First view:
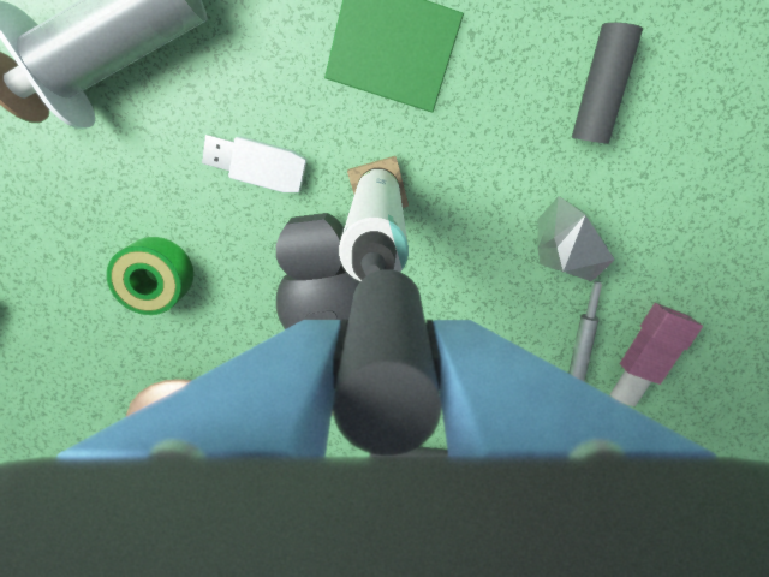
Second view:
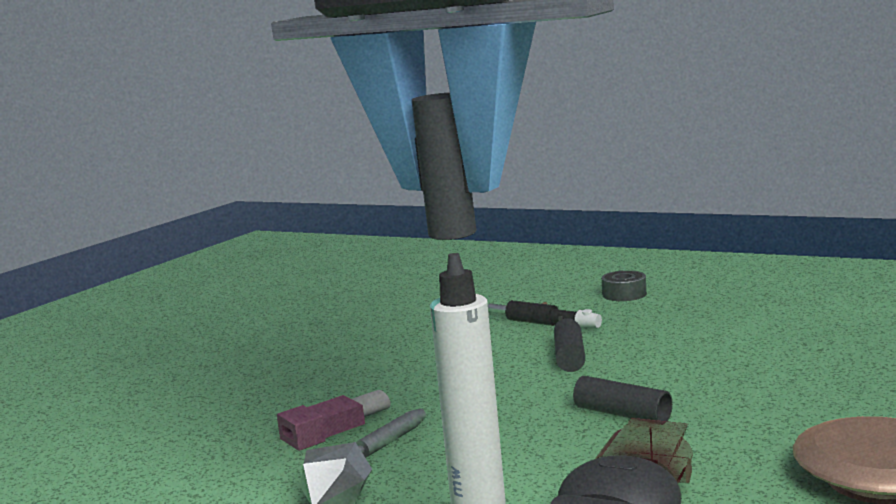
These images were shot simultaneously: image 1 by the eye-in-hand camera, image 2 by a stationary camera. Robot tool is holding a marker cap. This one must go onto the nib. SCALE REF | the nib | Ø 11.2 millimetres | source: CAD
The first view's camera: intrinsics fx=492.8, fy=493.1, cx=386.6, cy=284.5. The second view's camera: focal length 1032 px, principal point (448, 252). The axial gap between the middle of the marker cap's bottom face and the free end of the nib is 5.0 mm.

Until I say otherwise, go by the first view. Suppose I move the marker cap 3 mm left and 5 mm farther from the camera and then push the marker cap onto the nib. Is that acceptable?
Not yet. That move goes the wrong way. Swing the marker cap's back end 2.4° farther from the camera, pivoting on its leading end. Move the marker cap 3 mm left and 5 mm closer to the camera. Then push it straight on.
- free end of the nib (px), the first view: (372, 272)
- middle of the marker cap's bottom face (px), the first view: (387, 301)
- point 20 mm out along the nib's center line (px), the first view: (370, 308)
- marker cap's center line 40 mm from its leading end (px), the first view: (387, 402)
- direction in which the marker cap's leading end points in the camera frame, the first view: [0.00, -0.32, 0.95]
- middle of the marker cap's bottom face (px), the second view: (452, 233)
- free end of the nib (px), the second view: (453, 254)
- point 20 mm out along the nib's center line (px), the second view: (447, 189)
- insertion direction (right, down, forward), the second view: [0.10, 0.97, 0.24]
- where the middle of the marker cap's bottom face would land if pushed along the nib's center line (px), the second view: (454, 249)
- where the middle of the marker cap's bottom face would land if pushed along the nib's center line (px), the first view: (387, 293)

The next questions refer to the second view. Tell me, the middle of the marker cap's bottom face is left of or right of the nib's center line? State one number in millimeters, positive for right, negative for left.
0

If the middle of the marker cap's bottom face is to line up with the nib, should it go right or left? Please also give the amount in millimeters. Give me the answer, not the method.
0 mm
